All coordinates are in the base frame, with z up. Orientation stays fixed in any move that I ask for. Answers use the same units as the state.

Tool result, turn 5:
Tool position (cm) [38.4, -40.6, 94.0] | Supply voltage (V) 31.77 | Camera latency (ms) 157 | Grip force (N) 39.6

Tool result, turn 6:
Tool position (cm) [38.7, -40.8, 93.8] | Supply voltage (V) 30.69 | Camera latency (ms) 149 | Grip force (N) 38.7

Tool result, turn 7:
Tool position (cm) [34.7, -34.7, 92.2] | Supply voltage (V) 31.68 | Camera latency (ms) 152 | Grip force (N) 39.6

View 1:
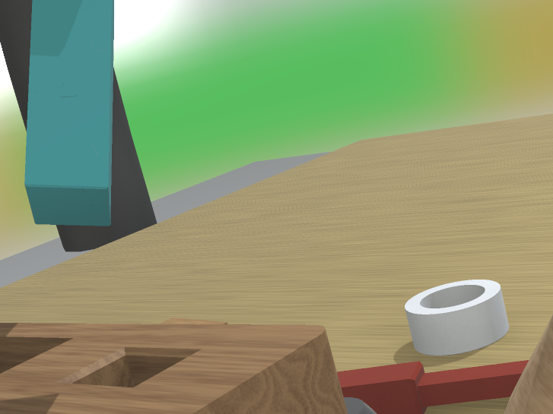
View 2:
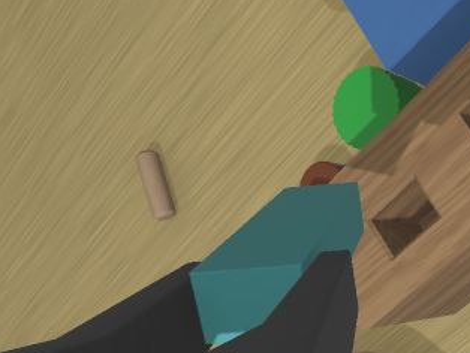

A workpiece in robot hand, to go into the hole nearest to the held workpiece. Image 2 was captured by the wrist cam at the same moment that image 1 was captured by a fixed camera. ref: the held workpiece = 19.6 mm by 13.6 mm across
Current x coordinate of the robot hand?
34.7 cm
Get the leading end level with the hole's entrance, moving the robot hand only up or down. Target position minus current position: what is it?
[0.0, 0.0, -3.2]
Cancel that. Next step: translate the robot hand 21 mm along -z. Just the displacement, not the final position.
[0.0, 0.0, -2.1]
